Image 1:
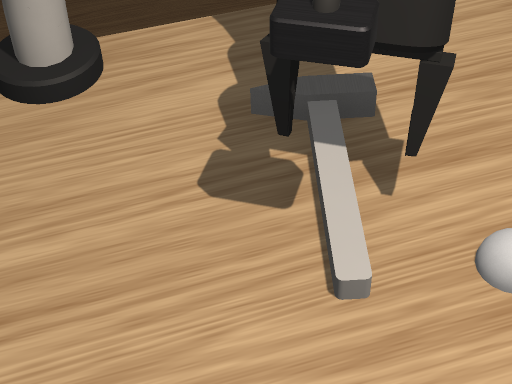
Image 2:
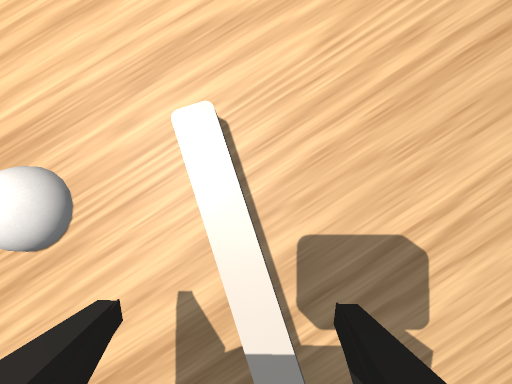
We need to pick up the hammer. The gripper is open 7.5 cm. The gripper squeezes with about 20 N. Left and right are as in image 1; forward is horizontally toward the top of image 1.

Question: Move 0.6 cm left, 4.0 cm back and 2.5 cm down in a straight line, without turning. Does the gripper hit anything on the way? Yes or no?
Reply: No
